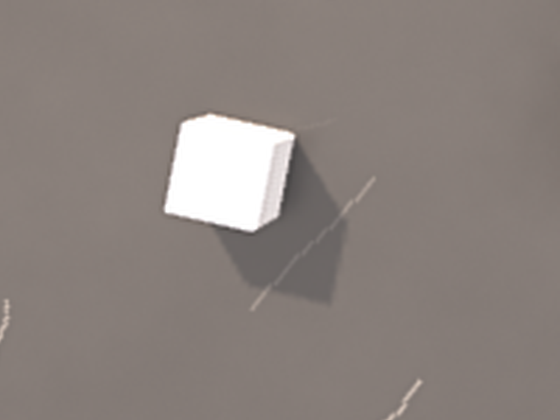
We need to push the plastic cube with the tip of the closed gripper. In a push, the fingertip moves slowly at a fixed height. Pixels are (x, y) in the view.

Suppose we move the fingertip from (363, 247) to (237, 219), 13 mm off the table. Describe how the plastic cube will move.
It slides, and turns clockwise by about 60° (seen from above).
